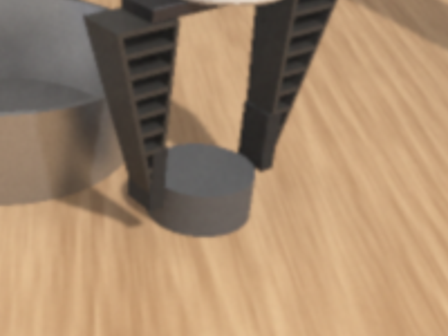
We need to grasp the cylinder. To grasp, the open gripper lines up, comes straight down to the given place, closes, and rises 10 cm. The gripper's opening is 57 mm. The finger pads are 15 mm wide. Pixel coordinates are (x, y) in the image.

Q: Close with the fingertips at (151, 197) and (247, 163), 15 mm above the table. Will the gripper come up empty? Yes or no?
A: No
